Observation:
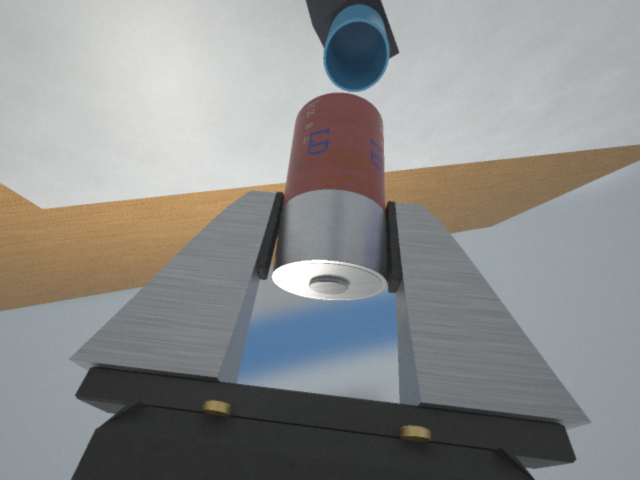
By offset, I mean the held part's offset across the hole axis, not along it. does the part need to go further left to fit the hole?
no
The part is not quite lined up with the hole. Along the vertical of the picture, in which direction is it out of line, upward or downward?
Downward
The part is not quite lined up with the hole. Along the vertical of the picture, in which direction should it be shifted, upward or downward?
Upward
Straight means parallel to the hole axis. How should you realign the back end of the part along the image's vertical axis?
Tilt it up
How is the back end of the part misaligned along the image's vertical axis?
Tilted down
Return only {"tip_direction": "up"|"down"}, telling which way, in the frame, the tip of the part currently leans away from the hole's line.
{"tip_direction": "up"}
